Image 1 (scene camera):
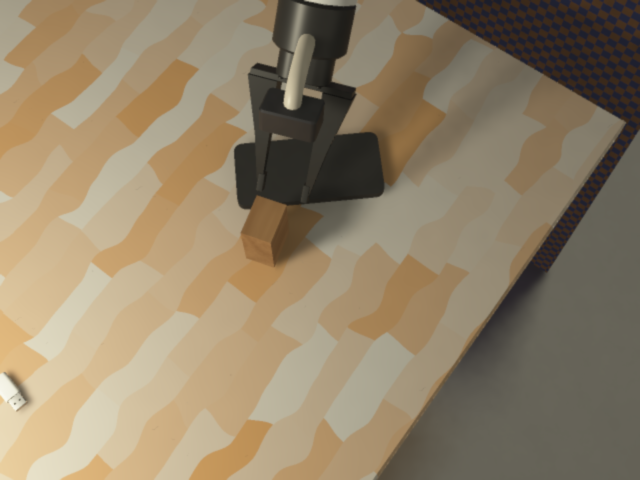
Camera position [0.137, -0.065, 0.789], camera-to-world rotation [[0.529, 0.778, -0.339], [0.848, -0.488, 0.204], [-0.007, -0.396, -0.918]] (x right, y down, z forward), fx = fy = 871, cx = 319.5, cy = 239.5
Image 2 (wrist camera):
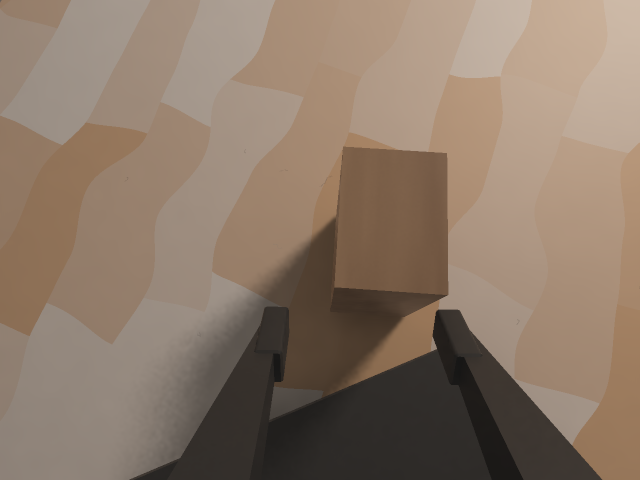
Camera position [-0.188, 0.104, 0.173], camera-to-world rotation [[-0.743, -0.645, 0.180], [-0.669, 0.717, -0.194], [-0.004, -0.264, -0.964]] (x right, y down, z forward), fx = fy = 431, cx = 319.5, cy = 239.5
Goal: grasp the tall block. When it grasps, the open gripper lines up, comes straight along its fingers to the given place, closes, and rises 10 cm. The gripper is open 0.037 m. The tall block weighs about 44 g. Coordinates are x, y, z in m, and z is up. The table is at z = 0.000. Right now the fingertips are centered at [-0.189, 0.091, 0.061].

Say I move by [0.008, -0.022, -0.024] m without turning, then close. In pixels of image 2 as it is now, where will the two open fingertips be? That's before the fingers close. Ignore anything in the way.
[324, 258] and [438, 260]

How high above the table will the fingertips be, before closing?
0.037 m

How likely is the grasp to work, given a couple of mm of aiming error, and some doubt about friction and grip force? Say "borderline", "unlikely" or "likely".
likely
